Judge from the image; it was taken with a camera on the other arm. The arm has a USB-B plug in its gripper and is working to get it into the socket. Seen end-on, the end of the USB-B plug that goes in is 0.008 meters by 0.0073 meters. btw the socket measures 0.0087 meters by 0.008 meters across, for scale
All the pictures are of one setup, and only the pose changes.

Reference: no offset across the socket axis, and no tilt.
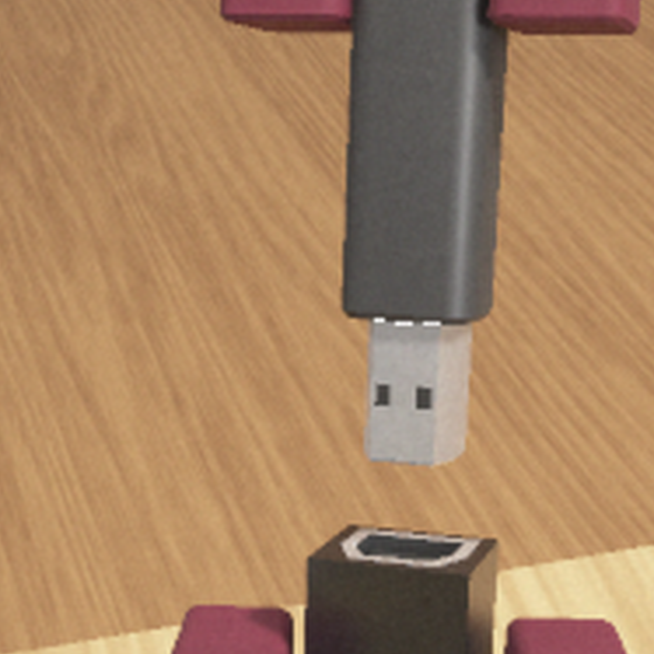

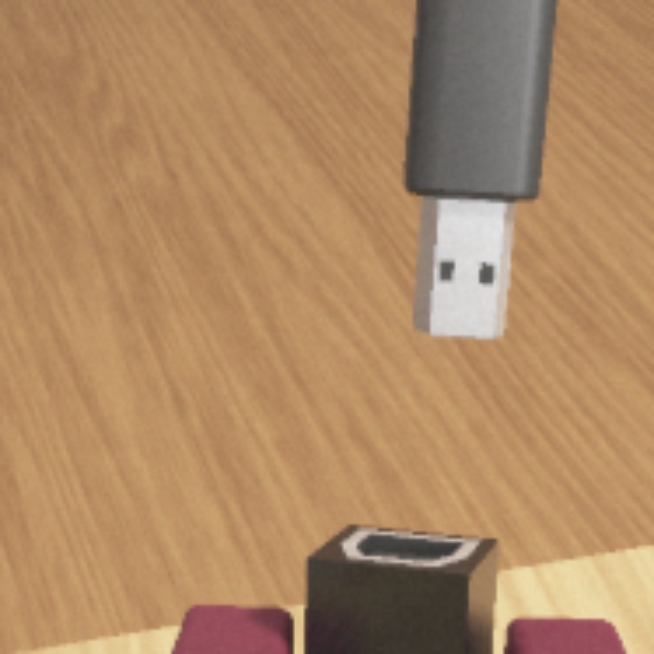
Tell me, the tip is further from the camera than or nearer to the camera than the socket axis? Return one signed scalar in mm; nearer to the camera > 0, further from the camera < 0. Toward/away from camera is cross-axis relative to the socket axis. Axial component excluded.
-8.5
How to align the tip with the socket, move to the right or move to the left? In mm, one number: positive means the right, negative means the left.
-3.6
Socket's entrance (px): [406, 548]
